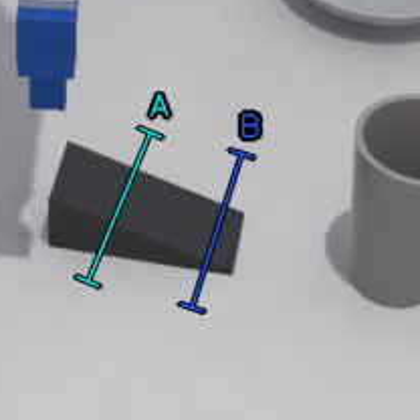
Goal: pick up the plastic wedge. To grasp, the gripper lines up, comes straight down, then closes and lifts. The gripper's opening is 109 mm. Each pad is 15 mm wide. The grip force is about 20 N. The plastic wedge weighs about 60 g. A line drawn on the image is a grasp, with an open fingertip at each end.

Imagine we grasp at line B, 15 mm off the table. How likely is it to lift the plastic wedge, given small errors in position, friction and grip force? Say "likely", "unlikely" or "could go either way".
unlikely
